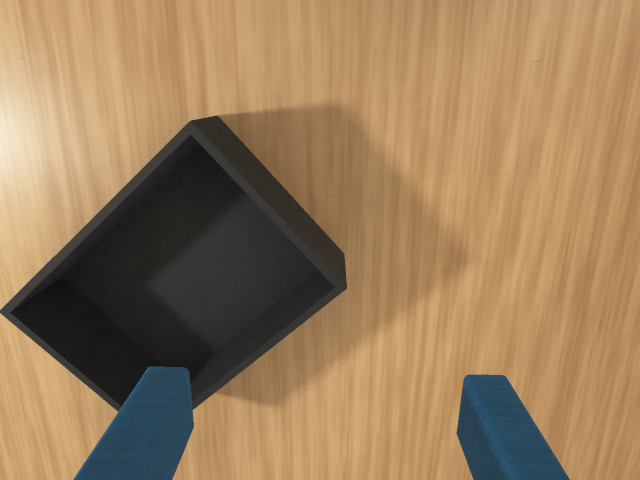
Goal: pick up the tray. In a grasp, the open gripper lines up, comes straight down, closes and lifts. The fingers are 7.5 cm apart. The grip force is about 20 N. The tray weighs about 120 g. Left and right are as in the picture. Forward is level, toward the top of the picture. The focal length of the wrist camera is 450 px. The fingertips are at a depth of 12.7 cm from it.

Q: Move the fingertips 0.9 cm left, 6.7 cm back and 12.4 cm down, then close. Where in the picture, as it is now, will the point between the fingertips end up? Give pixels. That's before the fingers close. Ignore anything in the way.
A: (312, 359)

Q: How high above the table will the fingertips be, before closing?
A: 1.6 cm

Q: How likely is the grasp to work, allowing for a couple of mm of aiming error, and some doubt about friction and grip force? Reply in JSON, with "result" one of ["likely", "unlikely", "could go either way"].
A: {"result": "unlikely"}
